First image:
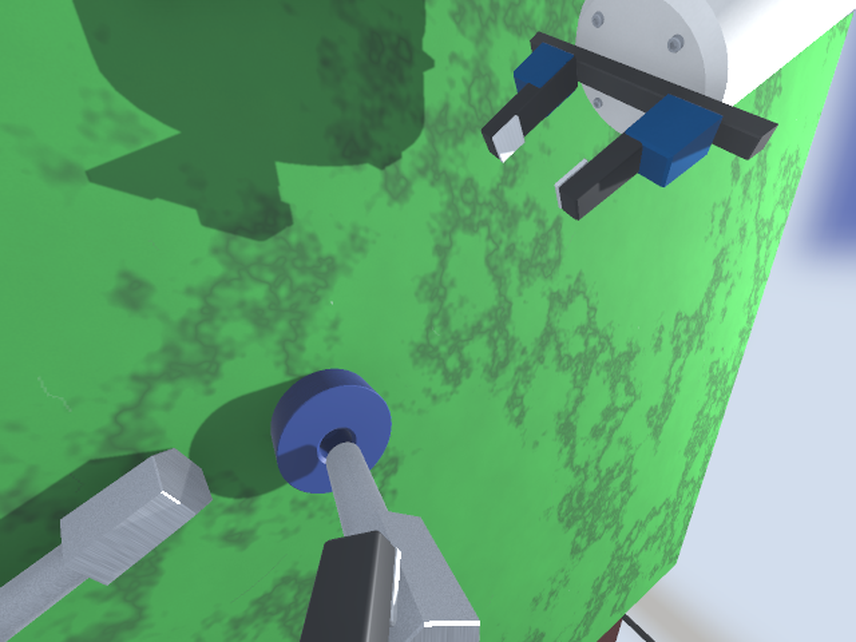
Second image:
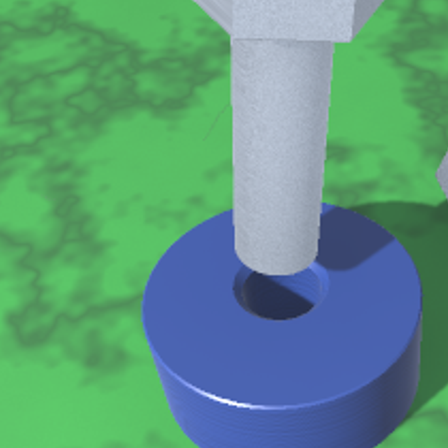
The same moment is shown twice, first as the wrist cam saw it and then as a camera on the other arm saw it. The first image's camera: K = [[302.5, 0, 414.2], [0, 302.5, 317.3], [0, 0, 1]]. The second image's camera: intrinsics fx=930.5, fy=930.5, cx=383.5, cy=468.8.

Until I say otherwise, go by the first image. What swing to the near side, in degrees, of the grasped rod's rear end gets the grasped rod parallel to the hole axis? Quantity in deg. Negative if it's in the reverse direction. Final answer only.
-5

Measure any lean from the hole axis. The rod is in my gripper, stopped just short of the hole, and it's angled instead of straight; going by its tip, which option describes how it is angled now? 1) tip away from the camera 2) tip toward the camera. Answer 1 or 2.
1

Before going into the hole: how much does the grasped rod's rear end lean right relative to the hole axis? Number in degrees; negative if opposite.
-5

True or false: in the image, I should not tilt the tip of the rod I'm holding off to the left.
False
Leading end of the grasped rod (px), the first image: (343,458)
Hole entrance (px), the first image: (337,445)
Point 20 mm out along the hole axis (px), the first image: (350,470)
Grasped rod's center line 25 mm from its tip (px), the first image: (356,494)
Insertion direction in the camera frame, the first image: [-0.51, -0.20, 0.84]
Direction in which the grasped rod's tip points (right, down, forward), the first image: [-0.41, -0.16, 0.90]
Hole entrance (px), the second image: (281,284)
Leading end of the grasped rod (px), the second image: (276,246)
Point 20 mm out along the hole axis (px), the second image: (271,211)
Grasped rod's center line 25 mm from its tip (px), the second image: (279,141)
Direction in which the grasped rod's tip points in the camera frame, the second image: [-0.12, 0.55, 0.82]
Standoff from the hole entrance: 10.9 mm
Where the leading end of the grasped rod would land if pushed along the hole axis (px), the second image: (281,284)
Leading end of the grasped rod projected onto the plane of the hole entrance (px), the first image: (337,445)
